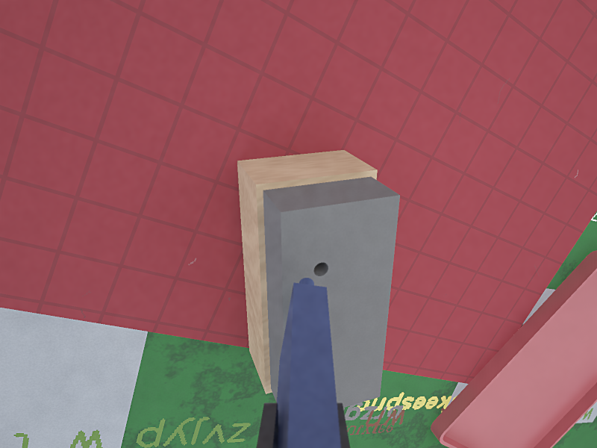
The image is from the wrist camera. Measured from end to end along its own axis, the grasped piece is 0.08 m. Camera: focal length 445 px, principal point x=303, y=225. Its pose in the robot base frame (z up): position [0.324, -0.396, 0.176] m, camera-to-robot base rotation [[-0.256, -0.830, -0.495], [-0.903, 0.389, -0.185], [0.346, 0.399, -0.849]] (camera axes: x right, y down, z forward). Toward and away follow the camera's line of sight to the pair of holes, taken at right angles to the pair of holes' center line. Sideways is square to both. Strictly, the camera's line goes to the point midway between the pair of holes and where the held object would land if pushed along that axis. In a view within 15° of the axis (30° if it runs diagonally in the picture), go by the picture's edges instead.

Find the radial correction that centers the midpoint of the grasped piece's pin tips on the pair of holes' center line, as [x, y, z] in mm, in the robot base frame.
[-3.2, -9.0, 0.0]

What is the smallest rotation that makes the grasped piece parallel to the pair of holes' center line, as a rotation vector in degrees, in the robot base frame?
[19, -6, 0]

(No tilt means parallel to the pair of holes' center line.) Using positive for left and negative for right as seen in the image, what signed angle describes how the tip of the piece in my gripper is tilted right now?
-18°

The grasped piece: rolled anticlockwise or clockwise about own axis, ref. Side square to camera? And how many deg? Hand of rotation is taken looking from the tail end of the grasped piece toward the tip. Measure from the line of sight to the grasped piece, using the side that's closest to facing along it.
9 degrees clockwise

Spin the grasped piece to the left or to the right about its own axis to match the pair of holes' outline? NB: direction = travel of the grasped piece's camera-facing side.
Left

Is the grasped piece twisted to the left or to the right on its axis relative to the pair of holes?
Right

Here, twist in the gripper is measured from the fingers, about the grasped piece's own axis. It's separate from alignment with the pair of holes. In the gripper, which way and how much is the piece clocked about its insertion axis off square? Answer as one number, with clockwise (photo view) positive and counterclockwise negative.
9°

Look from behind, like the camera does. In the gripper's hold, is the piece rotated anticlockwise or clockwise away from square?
It's rotated clockwise by 9 degrees.

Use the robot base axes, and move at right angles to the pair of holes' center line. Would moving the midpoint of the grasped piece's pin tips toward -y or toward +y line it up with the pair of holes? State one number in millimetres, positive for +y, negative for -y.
-9.0

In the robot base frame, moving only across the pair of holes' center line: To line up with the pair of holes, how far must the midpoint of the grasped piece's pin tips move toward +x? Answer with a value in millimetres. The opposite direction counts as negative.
-3.2

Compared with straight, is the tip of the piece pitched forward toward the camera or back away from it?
The tip is pitched back away from the camera.

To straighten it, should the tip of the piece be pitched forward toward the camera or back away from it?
The tip should be pitched forward toward the camera.

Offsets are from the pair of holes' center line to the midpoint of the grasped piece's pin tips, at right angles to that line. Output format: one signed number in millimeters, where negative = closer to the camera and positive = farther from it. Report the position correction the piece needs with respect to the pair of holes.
5.1

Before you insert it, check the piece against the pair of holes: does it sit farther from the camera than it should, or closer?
Closer

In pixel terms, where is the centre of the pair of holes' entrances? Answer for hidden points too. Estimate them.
x=320, y=290

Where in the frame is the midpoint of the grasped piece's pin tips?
x=302, y=304

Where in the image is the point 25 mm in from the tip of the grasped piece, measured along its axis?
x=302, y=355

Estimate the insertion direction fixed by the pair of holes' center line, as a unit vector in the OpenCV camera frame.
[-0.35, -0.40, 0.85]

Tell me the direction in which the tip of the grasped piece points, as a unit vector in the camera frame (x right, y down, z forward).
[0.00, -0.42, 0.91]

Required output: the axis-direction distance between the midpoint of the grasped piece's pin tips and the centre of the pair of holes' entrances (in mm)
6.9

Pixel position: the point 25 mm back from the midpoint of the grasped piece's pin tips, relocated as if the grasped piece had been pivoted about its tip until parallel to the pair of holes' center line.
x=331, y=352

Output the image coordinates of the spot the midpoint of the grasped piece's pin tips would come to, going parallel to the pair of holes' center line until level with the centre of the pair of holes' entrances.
x=295, y=293
